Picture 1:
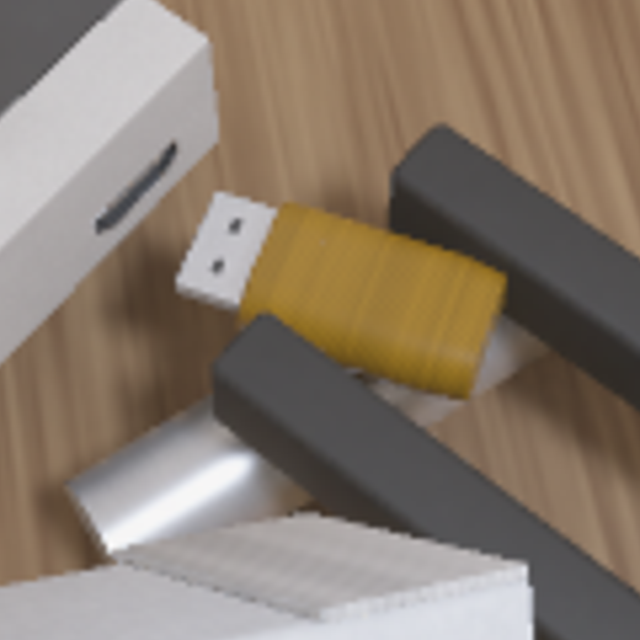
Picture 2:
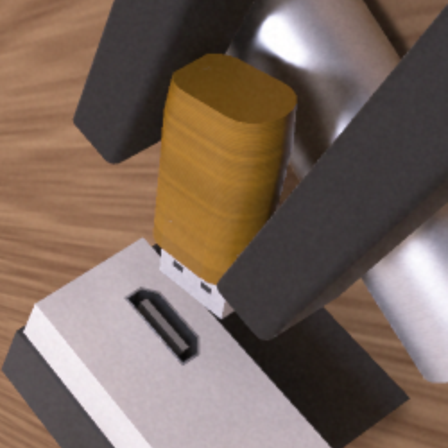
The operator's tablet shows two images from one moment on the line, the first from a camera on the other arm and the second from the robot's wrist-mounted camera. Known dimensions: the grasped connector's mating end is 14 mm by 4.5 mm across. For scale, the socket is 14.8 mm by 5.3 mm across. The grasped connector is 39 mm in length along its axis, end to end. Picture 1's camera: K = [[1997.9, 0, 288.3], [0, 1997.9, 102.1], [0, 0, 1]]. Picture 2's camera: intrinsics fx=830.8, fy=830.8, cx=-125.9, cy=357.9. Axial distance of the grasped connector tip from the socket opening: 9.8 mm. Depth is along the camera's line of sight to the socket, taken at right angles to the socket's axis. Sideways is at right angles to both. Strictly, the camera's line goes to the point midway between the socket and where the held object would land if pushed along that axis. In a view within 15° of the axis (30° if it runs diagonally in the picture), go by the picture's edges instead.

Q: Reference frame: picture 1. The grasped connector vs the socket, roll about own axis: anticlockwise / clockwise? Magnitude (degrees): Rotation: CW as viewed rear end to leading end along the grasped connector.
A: clockwise, 1.7°

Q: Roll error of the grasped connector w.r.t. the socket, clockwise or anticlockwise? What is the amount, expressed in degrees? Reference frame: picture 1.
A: clockwise, 1.7°

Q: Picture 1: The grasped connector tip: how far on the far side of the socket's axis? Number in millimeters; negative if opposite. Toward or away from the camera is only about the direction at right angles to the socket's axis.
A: +3.0

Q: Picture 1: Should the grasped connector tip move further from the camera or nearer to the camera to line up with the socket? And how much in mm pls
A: nearer, 3.0 mm

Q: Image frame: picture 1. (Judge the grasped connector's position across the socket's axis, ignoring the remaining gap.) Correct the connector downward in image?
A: No

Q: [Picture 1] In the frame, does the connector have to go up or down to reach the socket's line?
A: It has to go up in the frame.

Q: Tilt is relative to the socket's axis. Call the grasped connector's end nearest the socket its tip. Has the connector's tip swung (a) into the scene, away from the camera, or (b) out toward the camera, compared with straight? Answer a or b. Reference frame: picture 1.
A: b

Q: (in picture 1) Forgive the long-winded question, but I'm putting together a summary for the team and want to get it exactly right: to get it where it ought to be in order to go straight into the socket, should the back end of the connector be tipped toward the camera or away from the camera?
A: Toward

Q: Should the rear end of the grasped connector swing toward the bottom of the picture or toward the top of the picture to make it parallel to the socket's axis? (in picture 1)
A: down

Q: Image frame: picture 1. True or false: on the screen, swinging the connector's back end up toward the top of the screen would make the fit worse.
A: True
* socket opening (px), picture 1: (137, 189)
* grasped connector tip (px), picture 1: (196, 244)
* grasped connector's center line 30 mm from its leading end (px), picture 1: (420, 316)
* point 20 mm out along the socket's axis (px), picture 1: (256, 280)
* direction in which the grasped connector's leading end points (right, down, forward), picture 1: [-0.93, -0.28, 0.22]
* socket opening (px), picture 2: (166, 322)
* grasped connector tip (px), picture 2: (199, 288)
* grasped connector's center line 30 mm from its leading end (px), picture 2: (223, 141)
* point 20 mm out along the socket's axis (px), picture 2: (208, 267)
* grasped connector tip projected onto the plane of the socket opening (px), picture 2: (179, 313)
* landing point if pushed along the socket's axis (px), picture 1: (139, 201)

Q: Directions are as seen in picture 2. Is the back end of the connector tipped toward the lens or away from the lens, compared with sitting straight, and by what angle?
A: Away from the lens, 4.5°

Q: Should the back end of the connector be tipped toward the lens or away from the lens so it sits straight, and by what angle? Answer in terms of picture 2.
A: Toward the lens, 4.5°
